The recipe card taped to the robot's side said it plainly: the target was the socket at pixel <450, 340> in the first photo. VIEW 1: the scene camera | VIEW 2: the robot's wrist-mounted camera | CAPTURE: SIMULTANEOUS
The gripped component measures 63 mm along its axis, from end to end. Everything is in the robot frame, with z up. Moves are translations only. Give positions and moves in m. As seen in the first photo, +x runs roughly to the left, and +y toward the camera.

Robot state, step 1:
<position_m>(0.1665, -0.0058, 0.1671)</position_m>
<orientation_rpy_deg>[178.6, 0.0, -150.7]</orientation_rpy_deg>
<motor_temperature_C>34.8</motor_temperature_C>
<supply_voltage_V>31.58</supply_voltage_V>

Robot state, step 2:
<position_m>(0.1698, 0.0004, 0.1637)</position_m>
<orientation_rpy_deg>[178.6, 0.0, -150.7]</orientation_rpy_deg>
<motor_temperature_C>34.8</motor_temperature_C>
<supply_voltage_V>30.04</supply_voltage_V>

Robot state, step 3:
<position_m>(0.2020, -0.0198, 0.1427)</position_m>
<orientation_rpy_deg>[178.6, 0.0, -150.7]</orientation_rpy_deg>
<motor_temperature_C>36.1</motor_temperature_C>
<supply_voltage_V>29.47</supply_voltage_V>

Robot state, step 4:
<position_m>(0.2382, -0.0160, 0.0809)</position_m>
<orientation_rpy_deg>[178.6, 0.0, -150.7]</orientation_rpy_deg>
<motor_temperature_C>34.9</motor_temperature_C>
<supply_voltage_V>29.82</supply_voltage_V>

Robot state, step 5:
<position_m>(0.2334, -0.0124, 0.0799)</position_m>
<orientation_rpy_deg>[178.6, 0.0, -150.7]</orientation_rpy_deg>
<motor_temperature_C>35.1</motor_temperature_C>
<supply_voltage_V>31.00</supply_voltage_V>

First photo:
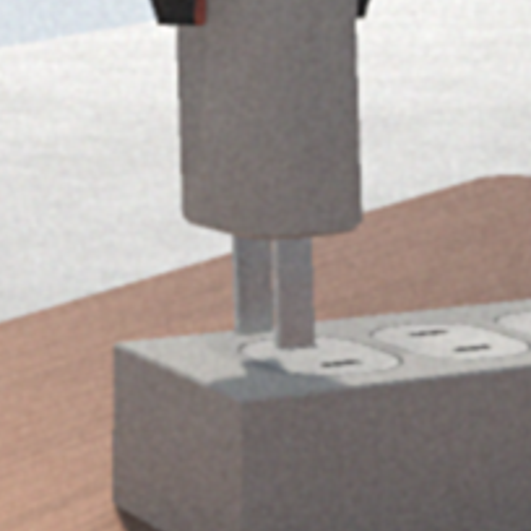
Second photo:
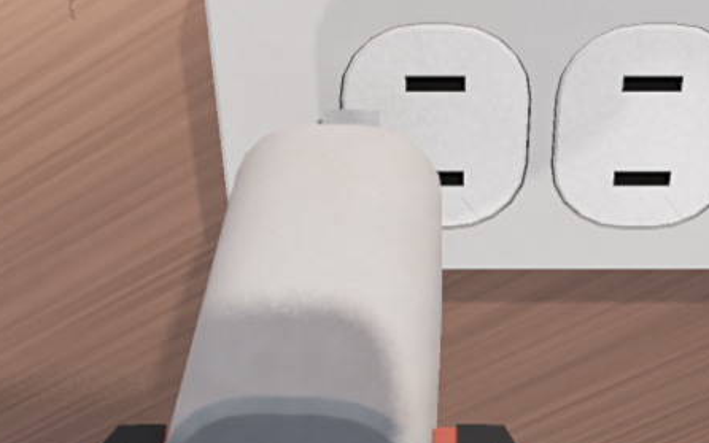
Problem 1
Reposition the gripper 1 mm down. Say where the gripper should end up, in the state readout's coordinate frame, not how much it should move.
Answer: (0.2334, -0.0124, 0.0789)

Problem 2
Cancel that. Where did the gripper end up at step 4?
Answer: (0.2382, -0.0160, 0.0809)
